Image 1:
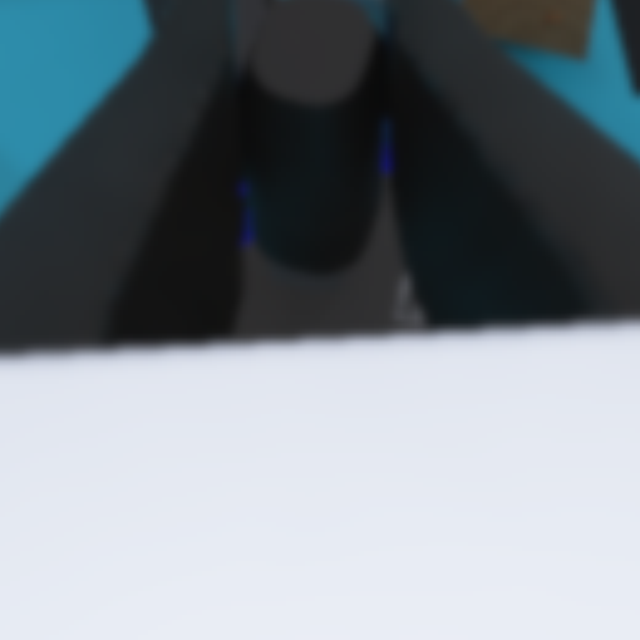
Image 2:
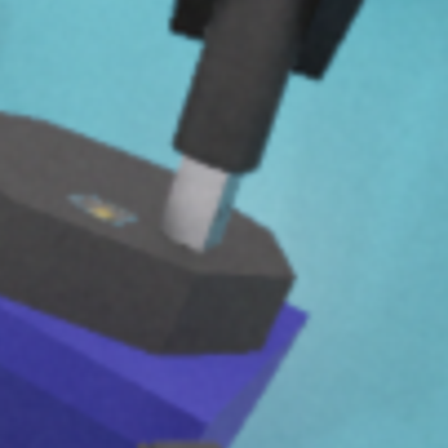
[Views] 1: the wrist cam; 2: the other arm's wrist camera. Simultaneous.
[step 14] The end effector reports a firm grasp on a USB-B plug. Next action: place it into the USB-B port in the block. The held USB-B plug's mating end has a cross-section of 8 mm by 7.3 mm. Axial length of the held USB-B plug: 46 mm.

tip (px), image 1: [317, 255]
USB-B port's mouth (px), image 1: [445, 284]
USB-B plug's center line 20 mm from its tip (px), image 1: [315, 176]
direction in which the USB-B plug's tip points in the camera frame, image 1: [-0.01, 0.46, 0.89]
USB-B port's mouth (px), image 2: [101, 208]
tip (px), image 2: [187, 238]
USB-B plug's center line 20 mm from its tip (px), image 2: [232, 104]
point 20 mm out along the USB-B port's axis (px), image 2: [153, 80]
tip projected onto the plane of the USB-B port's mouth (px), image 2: [182, 249]
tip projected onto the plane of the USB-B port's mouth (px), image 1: [318, 261]
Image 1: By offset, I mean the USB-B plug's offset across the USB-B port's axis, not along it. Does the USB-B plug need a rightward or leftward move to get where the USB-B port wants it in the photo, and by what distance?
Rightward, 12.4 mm
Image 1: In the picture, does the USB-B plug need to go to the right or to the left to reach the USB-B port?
It needs to go to the right.
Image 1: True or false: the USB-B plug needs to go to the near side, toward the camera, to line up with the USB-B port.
True
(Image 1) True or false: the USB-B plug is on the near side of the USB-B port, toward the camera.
False
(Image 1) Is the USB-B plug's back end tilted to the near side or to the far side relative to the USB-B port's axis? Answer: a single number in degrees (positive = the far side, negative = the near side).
1
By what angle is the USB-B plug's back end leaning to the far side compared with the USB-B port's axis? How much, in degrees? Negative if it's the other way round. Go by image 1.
1
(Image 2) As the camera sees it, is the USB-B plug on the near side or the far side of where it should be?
the near side
